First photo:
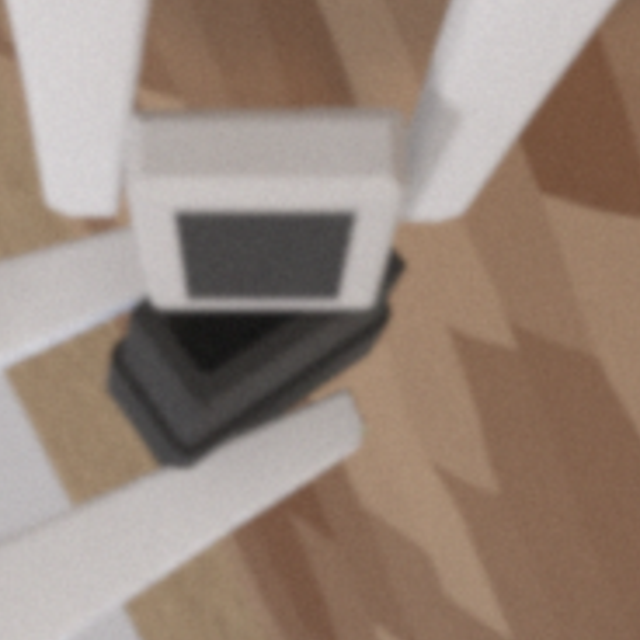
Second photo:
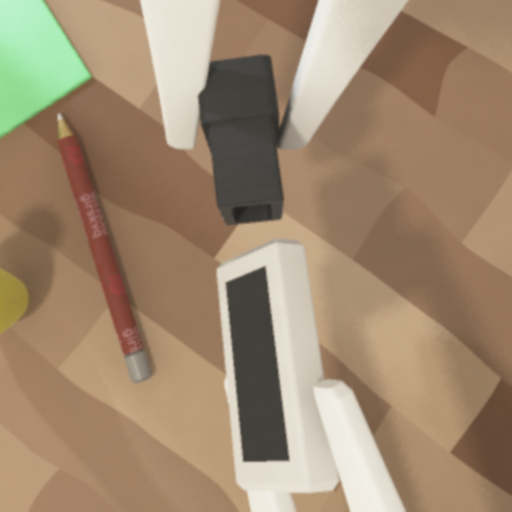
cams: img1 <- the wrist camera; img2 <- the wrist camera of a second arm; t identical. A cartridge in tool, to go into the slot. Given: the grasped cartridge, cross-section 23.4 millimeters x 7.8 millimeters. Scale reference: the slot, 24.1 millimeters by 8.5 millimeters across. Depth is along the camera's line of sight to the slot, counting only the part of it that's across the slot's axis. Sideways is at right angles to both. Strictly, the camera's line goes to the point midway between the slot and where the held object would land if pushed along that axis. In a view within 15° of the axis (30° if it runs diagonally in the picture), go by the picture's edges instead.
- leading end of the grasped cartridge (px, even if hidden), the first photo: (261, 274)
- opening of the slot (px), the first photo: (269, 288)
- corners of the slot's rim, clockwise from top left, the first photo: (158, 316), (332, 201), (379, 260), (204, 379)
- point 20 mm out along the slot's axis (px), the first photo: (293, 227)
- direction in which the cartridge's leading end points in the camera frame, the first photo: [0.10, 0.31, 0.94]
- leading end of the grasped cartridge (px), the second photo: (257, 251)
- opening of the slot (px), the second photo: (252, 214)
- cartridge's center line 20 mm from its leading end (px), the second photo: (269, 349)
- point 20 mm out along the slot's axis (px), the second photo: (264, 307)
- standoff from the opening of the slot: 8 mm
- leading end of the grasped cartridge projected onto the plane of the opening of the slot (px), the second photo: (252, 212)
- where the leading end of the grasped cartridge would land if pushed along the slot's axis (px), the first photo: (253, 298)
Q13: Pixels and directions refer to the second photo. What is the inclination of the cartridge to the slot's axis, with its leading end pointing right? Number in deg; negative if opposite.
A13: +0.4
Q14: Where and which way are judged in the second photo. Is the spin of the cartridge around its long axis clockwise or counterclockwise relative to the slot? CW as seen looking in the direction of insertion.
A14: clockwise
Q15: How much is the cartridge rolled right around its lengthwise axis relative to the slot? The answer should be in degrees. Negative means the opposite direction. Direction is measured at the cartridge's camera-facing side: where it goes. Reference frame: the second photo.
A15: +35.9
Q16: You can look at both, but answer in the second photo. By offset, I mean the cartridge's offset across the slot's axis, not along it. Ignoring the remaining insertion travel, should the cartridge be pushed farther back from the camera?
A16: Yes.
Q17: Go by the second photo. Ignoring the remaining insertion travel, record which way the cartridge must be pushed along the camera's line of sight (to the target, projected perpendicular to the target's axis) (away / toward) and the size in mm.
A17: Away, 2 mm
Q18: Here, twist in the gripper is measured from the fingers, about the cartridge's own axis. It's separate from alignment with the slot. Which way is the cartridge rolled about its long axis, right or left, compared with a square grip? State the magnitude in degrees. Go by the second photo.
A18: 1.6° right
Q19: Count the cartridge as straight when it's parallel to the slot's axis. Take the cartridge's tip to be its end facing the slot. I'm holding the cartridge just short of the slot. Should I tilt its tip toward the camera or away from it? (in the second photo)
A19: Toward the camera.
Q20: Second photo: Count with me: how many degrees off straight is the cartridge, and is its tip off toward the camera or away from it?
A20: 8.0 degrees, away from the camera.
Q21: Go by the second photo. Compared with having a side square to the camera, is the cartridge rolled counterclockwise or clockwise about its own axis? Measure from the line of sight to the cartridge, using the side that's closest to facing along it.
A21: clockwise
